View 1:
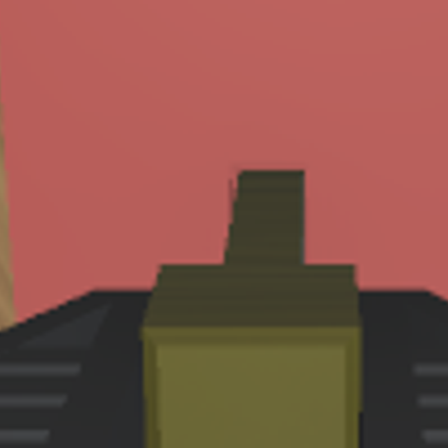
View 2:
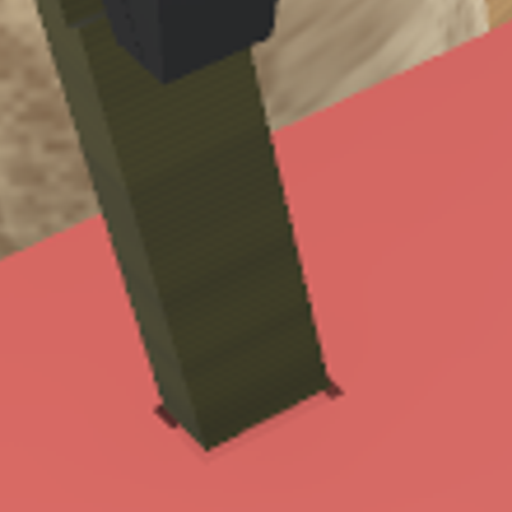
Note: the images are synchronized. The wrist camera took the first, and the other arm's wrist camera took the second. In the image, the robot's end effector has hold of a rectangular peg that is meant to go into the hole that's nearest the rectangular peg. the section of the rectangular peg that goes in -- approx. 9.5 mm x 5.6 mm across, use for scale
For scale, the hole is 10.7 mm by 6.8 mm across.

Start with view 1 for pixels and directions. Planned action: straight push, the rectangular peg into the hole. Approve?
Yes. It's lined up and straight, so guide it straight in.
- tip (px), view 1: [272, 222]
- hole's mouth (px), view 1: [269, 221]
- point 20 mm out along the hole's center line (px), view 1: [262, 297]
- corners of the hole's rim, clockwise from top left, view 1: [230, 163], [307, 162], [308, 278], [232, 279]
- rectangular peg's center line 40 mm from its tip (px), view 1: [255, 396]
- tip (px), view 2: [246, 396]
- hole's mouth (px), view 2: [248, 400]
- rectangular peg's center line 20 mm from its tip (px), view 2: [172, 126]
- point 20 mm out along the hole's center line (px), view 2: [176, 129]
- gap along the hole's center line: 0.2 mm
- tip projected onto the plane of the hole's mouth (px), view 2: [247, 399]
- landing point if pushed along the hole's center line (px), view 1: [272, 221]
